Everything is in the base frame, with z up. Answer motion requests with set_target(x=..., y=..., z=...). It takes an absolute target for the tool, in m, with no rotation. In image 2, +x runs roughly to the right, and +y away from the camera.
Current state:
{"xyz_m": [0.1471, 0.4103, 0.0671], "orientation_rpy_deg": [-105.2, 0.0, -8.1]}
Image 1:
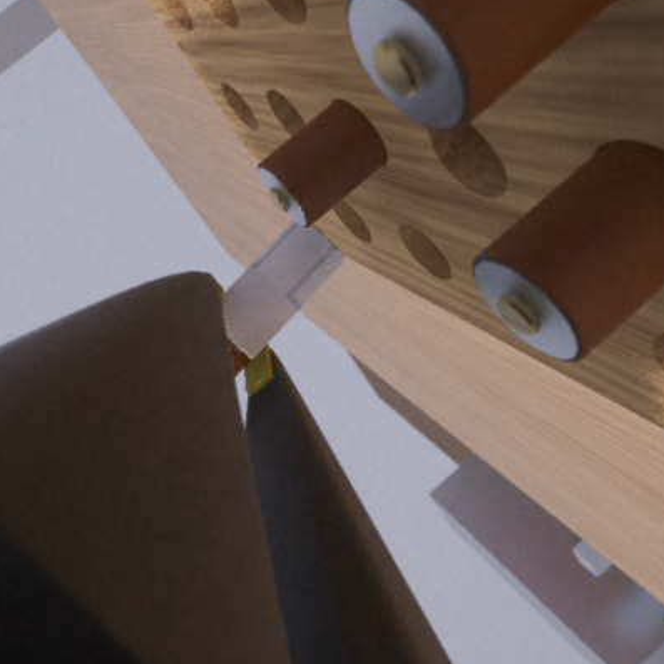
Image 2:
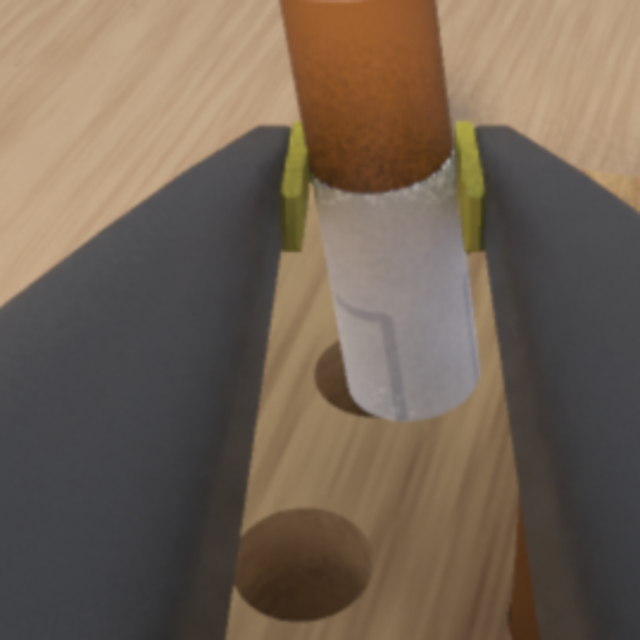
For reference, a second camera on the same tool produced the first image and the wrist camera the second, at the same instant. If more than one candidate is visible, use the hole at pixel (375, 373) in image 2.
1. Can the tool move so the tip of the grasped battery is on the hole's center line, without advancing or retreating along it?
set_target(x=0.1447, y=0.4235, z=0.0671)
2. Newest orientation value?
[-105.2, 0.0, -8.1]
